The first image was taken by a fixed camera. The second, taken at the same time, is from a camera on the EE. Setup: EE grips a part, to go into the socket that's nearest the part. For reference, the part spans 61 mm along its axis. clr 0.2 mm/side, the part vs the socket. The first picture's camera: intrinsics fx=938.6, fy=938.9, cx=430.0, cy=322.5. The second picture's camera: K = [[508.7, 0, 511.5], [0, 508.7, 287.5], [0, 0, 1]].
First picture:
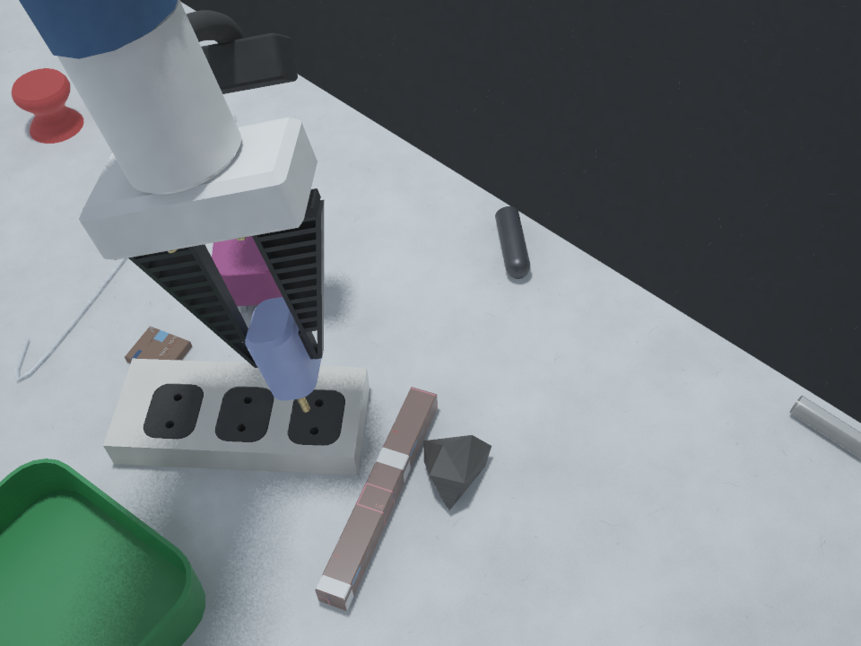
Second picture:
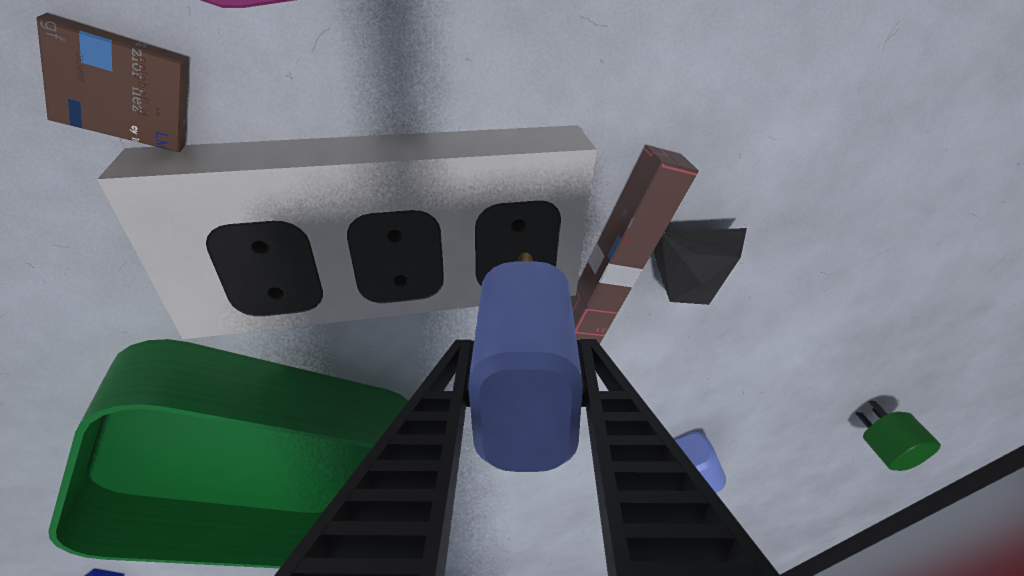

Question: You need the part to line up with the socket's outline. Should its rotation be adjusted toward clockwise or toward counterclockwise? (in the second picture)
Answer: It should be adjusted toward clockwise.
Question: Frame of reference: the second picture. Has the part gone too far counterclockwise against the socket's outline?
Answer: Yes
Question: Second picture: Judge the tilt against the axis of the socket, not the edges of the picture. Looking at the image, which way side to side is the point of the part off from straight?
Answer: Right
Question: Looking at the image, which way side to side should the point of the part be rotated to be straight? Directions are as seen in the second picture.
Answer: Left
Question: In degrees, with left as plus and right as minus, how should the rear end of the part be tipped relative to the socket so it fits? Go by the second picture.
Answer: -10°
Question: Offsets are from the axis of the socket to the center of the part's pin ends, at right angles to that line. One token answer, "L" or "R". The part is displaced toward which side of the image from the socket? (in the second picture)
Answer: L
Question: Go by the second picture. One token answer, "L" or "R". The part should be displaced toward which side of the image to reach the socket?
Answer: R
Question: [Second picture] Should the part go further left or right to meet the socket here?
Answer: right
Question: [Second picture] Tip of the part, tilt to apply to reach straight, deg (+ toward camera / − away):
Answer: 11°
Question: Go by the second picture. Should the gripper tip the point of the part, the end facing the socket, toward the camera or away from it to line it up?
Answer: Toward the camera
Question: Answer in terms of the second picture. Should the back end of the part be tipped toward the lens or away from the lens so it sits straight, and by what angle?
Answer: Away from the lens, 11°
